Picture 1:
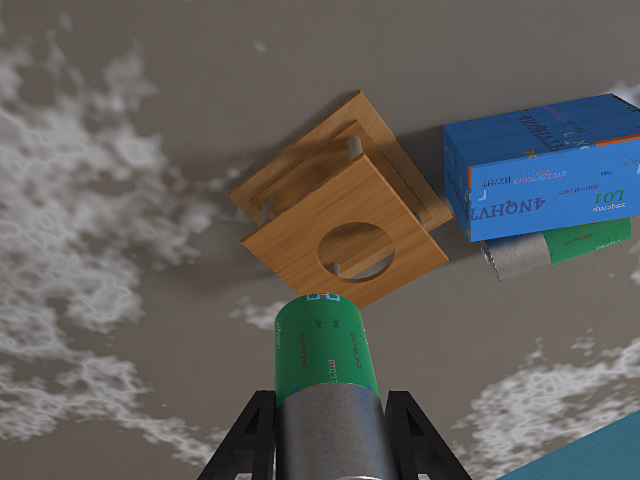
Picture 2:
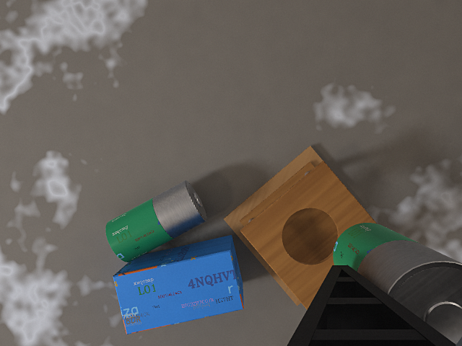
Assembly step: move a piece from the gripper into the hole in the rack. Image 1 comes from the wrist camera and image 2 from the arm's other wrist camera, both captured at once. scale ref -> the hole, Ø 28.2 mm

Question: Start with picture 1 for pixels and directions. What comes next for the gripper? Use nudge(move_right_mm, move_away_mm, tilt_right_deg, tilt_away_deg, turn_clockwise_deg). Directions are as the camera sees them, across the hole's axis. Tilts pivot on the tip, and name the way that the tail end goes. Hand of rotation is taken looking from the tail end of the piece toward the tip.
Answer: nudge(13.6, 1.3, -5, -1, 0)
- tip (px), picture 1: (318, 323)
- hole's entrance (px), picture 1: (355, 254)
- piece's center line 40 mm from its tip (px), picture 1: (334, 459)
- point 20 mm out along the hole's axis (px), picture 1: (360, 292)
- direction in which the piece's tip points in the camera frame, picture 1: [-0.09, -0.60, 0.80]
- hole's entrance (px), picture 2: (310, 236)
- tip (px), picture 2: (367, 256)
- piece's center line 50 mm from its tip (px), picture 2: (444, 320)
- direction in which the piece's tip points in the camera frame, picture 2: [0.11, -0.01, 0.99]
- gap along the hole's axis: 33.7 mm
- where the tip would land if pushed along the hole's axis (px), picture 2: (338, 236)
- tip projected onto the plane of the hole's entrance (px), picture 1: (318, 253)

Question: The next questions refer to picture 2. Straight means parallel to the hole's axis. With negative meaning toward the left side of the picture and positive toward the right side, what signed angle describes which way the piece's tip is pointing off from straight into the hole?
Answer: +5°

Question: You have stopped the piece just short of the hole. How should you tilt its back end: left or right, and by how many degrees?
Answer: Right, 5°
